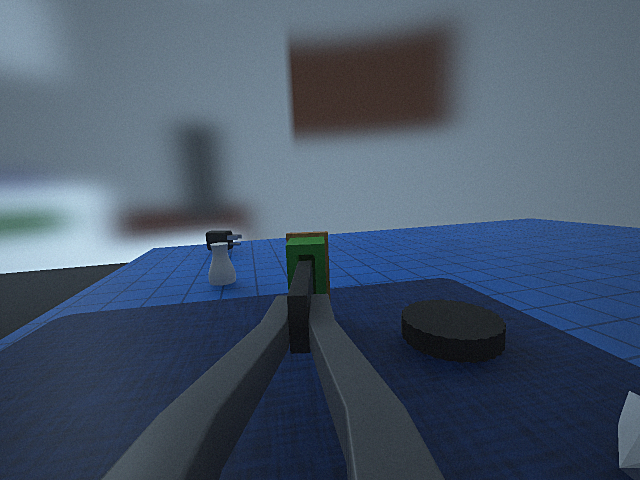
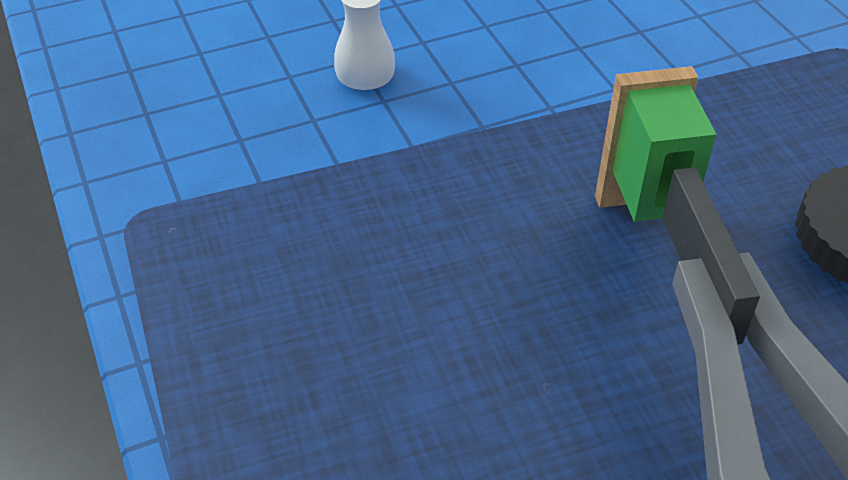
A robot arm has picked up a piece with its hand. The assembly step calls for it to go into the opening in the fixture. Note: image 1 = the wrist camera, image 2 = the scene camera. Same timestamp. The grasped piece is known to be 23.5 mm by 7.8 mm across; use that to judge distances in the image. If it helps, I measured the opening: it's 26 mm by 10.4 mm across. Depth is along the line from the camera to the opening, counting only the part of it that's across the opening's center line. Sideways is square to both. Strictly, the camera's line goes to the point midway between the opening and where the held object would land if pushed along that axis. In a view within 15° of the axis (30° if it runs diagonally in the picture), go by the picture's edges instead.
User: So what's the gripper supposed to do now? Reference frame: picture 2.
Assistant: It's lined up and straight, so guide it straight in.
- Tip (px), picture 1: (305, 281)
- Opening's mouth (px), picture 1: (306, 276)
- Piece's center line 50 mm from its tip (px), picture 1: (299, 318)
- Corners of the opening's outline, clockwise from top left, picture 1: (296, 255), (314, 254), (316, 297), (298, 298)
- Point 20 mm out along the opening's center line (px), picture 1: (304, 287)
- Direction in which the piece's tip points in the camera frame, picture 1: [0.00, -0.16, 0.99]
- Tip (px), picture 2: (678, 193)
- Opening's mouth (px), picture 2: (673, 179)
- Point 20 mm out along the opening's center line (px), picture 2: (693, 221)
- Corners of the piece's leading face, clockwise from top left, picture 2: (673, 169), (696, 166), (683, 216), (661, 218)
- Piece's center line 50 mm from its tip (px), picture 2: (731, 306)
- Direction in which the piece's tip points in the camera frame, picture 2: [-0.16, -0.72, 0.67]
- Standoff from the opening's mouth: 0.0059 m
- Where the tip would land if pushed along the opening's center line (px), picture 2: (673, 181)
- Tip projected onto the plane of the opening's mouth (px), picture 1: (306, 278)
